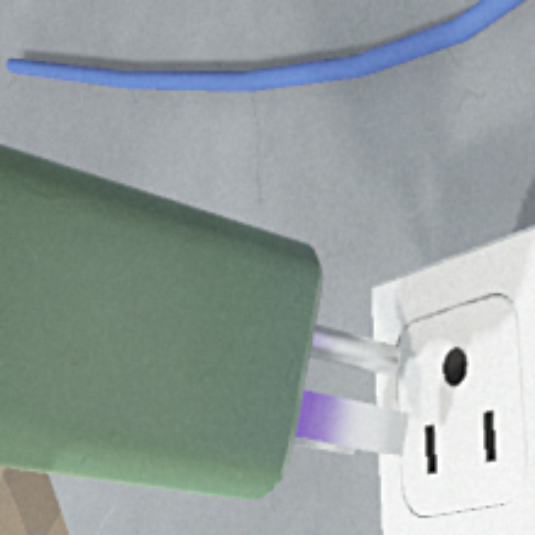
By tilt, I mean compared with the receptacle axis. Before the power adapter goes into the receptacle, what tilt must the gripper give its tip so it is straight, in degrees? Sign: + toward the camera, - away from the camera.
-5°

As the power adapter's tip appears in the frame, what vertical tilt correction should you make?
Tip tilted up

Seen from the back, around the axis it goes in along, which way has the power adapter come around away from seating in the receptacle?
Clockwise

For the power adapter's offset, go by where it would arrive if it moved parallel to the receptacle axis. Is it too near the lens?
No

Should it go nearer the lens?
Yes

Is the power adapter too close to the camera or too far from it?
Too far
